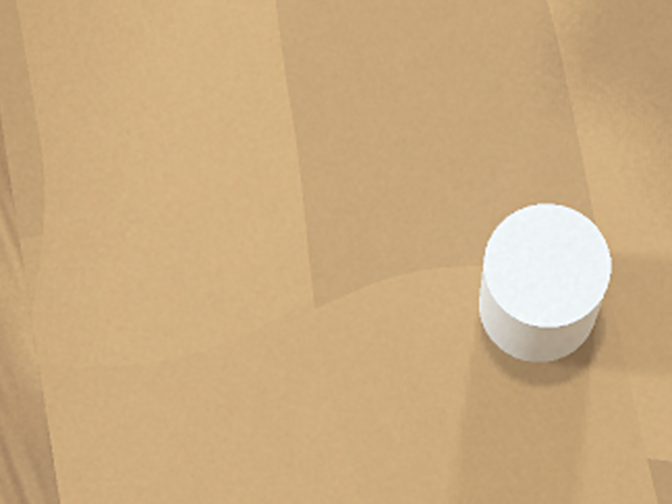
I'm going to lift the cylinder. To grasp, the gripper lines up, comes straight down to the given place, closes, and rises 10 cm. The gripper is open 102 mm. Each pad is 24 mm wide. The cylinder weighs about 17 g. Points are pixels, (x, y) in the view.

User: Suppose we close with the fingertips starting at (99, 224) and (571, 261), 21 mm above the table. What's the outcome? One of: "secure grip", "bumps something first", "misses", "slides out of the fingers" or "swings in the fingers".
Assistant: bumps something first
